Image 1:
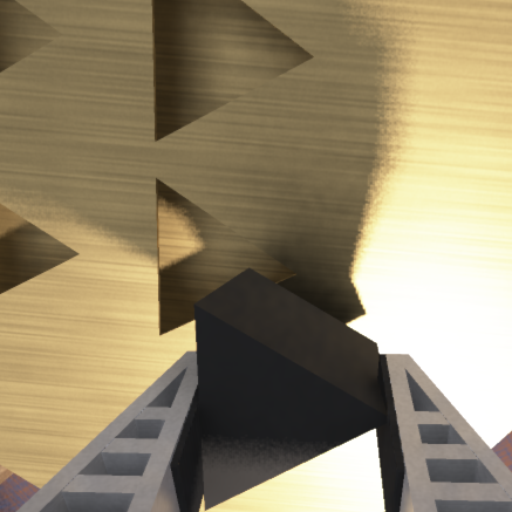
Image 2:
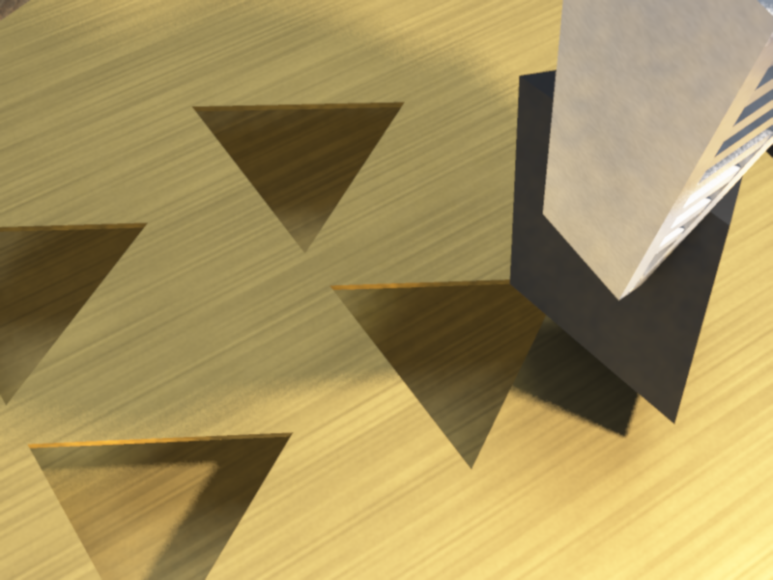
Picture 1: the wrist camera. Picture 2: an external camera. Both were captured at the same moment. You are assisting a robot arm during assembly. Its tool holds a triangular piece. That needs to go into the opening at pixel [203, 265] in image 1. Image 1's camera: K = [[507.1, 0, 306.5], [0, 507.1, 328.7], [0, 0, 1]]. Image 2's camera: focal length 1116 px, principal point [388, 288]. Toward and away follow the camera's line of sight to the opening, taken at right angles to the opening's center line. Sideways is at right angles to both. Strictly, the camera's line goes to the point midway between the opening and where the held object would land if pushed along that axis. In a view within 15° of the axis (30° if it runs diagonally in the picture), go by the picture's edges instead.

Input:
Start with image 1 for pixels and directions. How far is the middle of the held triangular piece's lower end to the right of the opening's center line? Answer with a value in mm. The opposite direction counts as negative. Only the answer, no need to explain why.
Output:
31

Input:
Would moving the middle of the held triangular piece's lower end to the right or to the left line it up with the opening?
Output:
Left

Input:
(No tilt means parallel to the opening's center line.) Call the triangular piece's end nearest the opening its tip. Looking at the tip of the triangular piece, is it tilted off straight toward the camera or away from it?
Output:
Away

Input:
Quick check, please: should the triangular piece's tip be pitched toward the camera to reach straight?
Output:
Yes

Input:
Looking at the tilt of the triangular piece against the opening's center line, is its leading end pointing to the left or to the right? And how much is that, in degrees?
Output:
5.0° right

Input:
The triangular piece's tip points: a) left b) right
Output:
b

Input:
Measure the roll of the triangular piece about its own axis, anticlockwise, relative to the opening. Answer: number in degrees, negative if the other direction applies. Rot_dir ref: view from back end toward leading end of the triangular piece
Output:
5.0

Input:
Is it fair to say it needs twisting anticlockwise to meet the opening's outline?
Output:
No

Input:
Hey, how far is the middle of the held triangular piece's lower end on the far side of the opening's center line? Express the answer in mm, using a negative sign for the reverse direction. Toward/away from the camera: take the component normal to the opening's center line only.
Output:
6
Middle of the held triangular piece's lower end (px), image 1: [292, 340]
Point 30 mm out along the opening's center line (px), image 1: [172, 298]
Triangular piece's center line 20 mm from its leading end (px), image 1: [283, 363]
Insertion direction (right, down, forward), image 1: [0.04, -0.36, 0.93]
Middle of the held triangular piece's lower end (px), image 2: [633, 315]
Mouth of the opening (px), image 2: [455, 339]
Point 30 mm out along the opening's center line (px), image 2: [473, 241]
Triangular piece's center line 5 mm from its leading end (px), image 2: [636, 298]
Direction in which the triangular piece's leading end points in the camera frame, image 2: [0.06, 0.61, 0.79]
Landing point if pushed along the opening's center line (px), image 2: [623, 339]
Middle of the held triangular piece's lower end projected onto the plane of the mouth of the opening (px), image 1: [294, 330]

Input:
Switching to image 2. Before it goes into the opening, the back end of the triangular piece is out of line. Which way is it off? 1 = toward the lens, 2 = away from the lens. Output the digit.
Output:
2

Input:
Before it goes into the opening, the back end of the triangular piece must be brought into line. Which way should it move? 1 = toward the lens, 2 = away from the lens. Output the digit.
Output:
1
